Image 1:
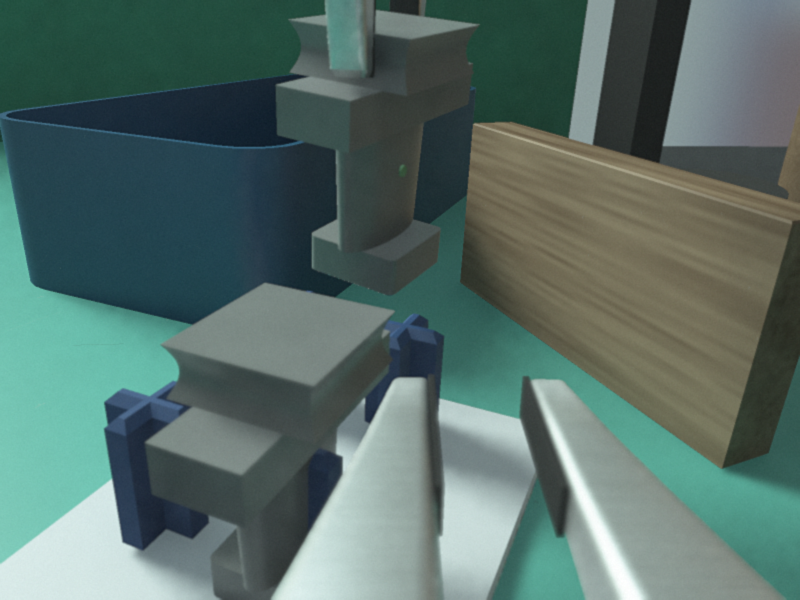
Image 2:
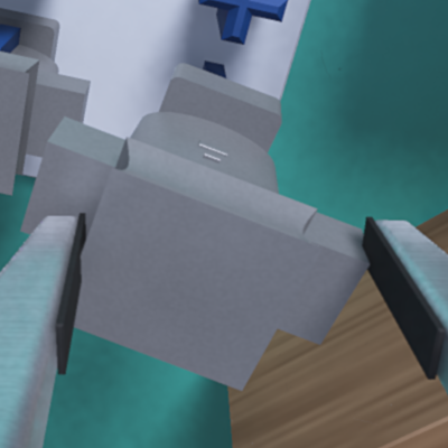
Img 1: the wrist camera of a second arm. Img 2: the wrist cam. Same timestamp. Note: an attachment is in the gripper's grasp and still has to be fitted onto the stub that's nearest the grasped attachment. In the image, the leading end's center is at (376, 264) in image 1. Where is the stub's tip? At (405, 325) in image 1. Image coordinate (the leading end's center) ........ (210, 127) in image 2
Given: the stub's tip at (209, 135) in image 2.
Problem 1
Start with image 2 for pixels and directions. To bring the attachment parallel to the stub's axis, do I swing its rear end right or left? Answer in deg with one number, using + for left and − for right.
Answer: -6

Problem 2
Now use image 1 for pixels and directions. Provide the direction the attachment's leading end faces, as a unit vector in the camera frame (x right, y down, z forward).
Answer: [-0.06, 0.86, 0.50]

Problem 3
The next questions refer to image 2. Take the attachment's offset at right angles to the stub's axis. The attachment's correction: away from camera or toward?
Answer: Away from the camera.

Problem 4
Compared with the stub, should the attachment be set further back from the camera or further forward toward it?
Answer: Further back

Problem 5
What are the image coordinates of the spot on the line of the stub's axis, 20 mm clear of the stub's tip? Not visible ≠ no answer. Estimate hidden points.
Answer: (212, 169)

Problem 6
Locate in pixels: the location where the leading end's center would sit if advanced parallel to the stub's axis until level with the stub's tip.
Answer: (208, 103)

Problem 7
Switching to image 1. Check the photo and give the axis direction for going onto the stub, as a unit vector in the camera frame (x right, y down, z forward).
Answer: [-0.04, 0.92, 0.40]

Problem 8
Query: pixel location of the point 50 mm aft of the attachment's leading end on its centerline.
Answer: (386, 56)

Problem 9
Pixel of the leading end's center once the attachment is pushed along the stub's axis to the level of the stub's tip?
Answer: (374, 322)

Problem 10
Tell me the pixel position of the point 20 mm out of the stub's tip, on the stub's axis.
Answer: (409, 252)

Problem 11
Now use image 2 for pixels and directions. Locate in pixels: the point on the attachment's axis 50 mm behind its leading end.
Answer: (186, 259)

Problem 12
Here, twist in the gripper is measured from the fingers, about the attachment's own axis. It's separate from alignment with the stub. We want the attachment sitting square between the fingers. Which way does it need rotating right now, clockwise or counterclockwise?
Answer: It needs rotating counterclockwise, by 18°.

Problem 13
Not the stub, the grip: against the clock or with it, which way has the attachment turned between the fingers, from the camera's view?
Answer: with

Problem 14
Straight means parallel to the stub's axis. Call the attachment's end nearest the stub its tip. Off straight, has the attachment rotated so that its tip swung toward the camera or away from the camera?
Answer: Toward the camera

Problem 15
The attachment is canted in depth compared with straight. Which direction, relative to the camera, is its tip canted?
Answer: Toward the camera

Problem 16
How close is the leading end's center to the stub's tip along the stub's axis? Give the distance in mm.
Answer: 16 mm

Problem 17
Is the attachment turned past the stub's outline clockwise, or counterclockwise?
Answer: clockwise

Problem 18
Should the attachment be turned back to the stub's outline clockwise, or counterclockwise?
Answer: counterclockwise

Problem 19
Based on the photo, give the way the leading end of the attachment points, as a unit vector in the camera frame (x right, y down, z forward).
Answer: [0.16, -0.41, 0.90]

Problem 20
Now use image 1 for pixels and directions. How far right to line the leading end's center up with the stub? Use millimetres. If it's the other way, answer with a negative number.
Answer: 8
